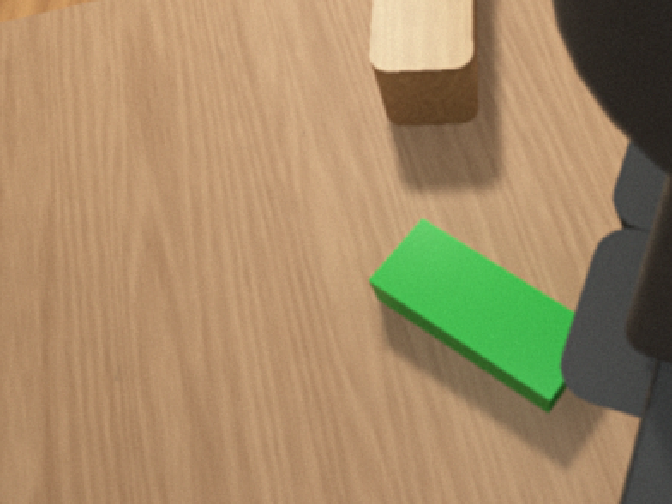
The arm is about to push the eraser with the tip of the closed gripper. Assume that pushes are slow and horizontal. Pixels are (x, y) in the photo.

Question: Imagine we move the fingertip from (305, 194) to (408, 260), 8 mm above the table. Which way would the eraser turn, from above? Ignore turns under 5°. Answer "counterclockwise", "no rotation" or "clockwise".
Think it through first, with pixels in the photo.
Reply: In the photo, it goes mostly right.
The center of mass is at (483, 313).
The push's line passes through the center of mass.
Pushing right, through the center of mass, slides it with almost no turn.
Answer: no rotation
